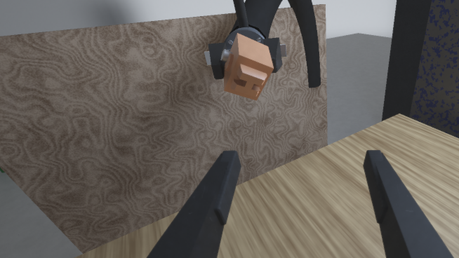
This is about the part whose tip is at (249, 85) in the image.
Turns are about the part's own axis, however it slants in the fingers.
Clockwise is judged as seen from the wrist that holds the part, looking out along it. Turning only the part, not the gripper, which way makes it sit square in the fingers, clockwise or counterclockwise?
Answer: Clockwise
